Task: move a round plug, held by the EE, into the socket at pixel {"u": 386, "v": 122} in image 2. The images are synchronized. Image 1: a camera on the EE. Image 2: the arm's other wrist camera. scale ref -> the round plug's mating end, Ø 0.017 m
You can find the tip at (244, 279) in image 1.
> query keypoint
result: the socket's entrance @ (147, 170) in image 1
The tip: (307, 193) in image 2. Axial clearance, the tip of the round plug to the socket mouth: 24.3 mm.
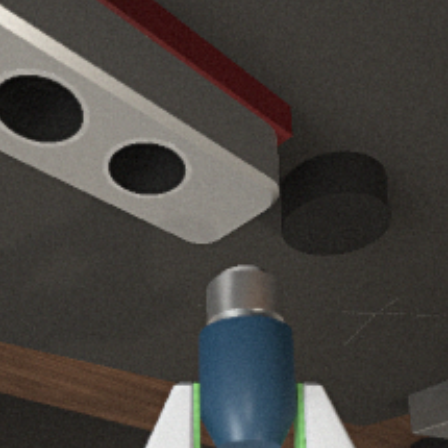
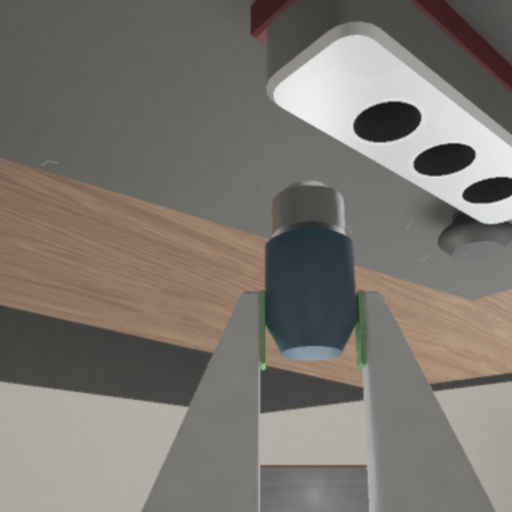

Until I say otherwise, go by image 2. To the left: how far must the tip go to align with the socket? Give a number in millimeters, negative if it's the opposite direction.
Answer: -20.5

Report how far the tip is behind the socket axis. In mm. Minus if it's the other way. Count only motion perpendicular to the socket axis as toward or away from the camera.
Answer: -10.2

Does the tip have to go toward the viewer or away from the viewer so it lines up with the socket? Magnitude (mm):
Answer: away, 10.2 mm

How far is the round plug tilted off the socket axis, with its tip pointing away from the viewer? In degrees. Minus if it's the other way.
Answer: 0
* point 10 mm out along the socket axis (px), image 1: (146, 207)
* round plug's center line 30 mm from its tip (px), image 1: (247, 405)
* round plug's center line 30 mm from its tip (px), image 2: (310, 313)
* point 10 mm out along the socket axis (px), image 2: (389, 156)
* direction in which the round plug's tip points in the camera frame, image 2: [0.00, -0.96, 0.29]
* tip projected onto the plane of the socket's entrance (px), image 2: (304, 107)
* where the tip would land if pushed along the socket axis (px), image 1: (241, 188)

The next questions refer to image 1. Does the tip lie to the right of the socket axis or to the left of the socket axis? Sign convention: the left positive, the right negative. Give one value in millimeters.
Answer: -21.9
